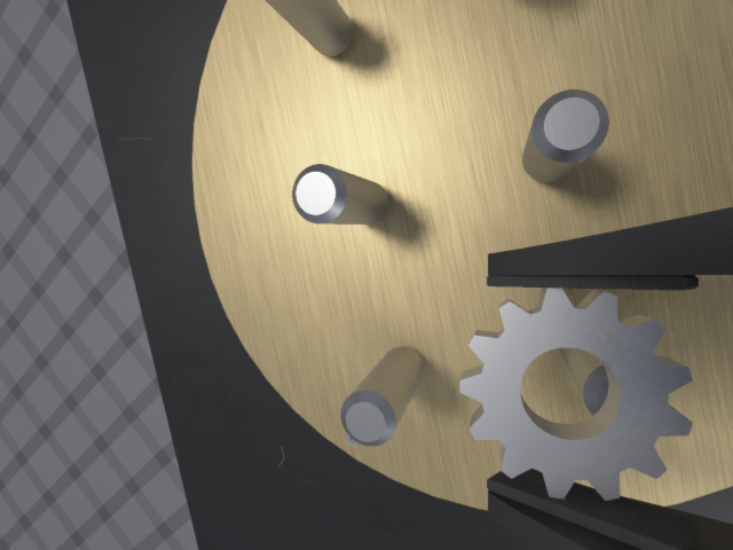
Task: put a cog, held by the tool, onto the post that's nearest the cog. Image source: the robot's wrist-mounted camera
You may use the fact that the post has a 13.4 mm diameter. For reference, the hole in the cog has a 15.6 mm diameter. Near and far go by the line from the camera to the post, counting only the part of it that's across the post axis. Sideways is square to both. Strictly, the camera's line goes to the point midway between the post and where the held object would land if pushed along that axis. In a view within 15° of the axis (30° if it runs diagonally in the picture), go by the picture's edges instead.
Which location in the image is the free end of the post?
[623, 398]
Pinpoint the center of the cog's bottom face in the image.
[562, 382]
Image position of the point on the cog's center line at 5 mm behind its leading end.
[566, 388]
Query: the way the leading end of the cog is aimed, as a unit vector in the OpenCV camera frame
[0.29, 0.00, 0.96]
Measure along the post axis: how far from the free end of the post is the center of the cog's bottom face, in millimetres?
4.4 mm
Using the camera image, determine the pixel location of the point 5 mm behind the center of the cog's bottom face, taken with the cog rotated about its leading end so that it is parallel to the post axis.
[566, 391]
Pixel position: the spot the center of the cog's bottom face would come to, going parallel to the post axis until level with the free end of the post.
[559, 374]
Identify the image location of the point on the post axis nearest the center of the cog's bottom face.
[630, 407]
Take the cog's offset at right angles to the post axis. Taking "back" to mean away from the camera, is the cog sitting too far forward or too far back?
too far forward
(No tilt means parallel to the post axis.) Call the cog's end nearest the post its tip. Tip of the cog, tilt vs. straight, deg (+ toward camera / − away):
-5.2°
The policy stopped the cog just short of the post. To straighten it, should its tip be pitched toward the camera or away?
Its tip should be pitched toward the camera.
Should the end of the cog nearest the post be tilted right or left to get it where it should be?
right
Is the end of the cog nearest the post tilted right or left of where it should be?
left
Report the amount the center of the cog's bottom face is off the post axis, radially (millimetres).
12.0
